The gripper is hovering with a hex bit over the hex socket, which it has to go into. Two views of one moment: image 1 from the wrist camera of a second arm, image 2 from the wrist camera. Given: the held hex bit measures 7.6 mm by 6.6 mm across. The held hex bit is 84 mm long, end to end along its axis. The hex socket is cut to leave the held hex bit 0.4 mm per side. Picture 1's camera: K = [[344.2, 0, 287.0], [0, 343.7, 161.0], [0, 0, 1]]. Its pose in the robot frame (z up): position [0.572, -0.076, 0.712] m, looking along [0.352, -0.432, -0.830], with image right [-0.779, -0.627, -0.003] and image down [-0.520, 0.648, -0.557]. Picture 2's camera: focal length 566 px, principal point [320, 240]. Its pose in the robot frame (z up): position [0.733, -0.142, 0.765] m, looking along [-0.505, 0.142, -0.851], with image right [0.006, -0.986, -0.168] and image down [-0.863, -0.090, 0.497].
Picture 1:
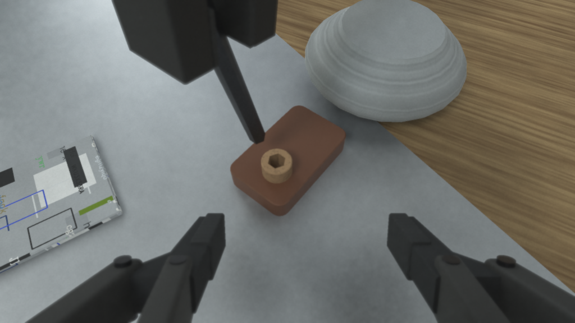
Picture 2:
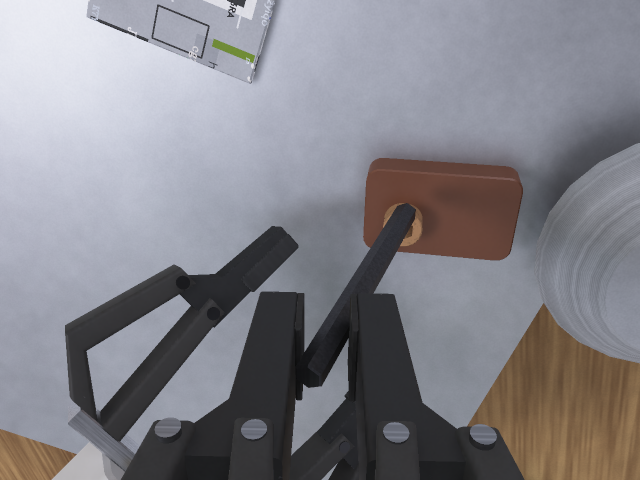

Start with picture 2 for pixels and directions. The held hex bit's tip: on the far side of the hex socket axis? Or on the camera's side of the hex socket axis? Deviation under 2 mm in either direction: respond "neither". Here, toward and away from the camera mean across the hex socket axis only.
camera's side
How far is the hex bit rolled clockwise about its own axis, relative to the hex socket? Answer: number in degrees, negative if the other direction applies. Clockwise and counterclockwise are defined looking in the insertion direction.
0
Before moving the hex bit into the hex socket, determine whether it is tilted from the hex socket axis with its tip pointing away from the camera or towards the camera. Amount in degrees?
towards, 2°
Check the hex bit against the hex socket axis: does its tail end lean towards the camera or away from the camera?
away
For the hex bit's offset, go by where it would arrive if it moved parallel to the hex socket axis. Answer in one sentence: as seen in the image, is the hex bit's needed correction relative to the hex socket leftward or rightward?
Its needed correction is leftward.
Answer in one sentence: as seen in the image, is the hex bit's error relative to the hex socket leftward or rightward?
Its error is rightward.
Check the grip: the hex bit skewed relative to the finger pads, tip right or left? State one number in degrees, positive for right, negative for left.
22
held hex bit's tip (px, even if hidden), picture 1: [257, 137]
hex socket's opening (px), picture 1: [276, 160]
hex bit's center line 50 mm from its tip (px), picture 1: [226, 69]
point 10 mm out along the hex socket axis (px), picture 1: [275, 148]
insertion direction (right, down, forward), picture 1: [0.00, 0.56, 0.83]
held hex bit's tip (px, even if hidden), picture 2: [406, 211]
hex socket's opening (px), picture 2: [402, 230]
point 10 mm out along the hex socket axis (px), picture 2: [401, 243]
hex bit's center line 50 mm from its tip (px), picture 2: [357, 293]
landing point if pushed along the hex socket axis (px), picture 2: [407, 202]
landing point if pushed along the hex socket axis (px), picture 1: [259, 147]
